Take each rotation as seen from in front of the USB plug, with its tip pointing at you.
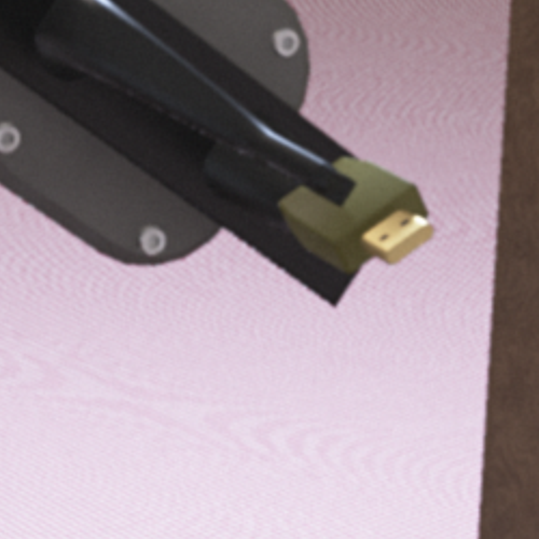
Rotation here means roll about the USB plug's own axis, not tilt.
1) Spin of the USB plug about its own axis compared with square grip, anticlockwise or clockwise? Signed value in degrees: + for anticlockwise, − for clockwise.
-25
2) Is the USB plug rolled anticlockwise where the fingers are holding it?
no
